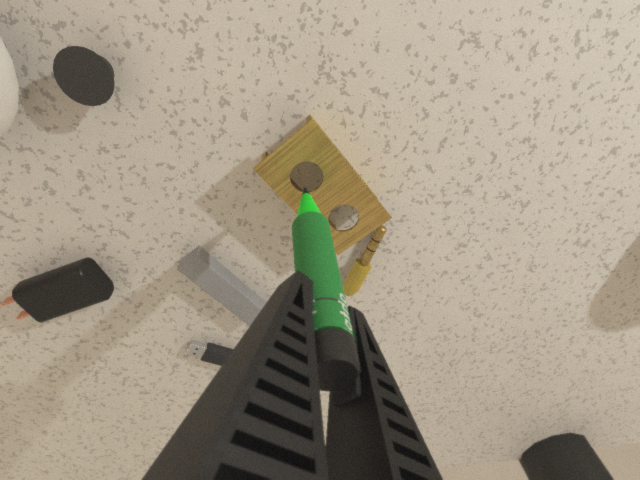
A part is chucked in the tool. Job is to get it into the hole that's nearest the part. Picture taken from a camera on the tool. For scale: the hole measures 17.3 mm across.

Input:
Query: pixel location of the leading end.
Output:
x=305, y=189

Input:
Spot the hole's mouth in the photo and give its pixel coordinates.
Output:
x=306, y=177

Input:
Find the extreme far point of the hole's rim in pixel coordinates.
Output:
x=309, y=192

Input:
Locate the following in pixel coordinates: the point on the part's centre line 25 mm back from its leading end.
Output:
x=308, y=214

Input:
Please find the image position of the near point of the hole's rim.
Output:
x=304, y=161

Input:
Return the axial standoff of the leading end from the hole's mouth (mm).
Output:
3 mm

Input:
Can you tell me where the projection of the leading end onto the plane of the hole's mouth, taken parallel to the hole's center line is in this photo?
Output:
x=304, y=186

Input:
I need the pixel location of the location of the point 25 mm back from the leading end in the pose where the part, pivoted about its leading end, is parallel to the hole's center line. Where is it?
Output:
x=308, y=212

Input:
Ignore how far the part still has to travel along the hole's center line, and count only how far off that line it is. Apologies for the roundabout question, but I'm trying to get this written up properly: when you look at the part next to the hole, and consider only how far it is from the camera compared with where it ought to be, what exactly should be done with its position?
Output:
Move it closer to the camera

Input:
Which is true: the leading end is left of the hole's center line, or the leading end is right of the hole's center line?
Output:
left

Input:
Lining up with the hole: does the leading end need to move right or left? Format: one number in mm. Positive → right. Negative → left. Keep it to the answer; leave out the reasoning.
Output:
2

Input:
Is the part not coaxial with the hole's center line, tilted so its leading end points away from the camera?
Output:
no

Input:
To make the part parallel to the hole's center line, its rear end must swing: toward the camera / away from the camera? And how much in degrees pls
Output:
toward, 3°

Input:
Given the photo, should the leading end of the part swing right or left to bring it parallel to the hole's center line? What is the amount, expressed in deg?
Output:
0°
